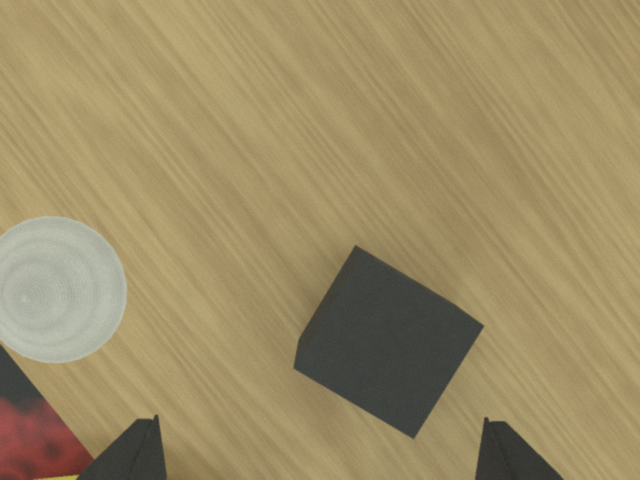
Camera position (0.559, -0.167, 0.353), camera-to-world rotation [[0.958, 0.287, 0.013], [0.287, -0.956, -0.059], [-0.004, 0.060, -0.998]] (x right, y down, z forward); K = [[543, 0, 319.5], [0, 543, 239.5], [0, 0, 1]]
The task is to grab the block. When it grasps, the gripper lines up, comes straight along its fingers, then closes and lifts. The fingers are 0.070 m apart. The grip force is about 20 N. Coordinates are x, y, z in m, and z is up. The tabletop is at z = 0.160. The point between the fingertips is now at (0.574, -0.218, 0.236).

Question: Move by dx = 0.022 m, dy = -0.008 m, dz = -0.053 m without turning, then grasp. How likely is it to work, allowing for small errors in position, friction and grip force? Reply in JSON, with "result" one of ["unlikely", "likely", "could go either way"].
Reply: {"result": "unlikely"}
